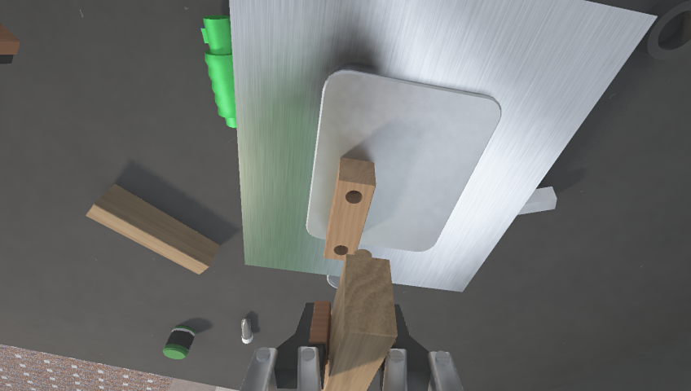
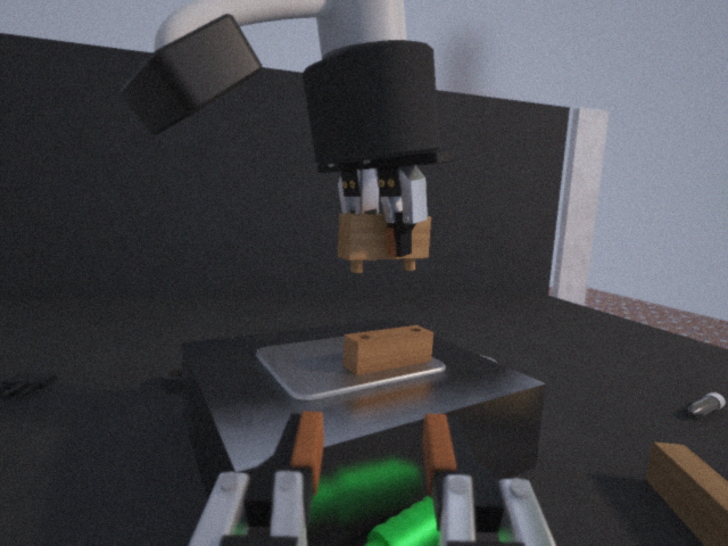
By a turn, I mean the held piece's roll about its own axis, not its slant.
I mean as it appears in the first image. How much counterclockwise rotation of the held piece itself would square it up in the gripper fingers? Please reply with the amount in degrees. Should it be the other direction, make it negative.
10
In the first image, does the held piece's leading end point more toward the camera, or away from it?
away
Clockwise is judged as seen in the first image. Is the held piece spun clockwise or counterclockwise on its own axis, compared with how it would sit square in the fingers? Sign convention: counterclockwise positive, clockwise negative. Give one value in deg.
-10
